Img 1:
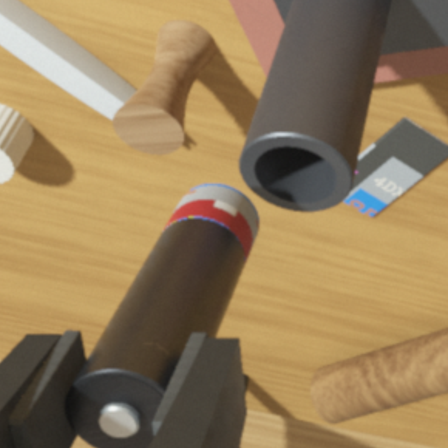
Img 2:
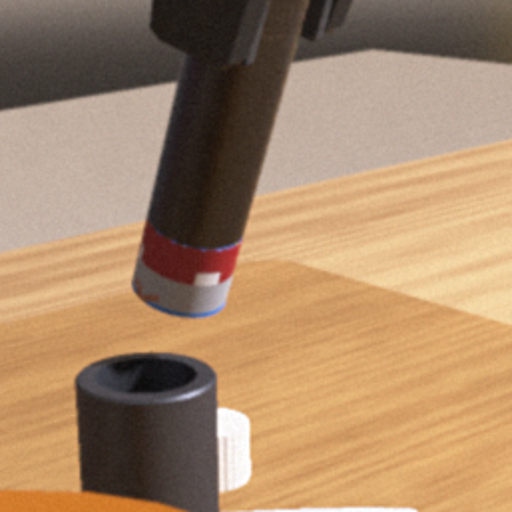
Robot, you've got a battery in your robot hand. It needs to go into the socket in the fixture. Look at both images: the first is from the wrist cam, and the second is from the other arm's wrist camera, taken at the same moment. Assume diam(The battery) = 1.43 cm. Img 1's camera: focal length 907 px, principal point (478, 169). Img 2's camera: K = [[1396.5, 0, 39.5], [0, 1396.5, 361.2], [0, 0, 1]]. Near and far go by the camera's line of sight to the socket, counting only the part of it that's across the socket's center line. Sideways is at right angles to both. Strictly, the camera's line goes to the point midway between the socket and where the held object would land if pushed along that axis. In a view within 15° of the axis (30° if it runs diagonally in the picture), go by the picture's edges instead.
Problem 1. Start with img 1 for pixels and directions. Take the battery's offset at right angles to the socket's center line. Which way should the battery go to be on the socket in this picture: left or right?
right

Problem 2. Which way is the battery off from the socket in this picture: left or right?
left

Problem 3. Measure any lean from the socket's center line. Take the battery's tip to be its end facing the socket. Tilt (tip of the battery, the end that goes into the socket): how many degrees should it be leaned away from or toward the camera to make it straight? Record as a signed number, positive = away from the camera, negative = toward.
-19°

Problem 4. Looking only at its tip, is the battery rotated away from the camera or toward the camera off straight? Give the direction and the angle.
Away from the camera, 19°

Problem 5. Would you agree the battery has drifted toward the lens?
No

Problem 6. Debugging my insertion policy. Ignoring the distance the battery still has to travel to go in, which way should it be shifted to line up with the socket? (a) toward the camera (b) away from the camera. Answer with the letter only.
a
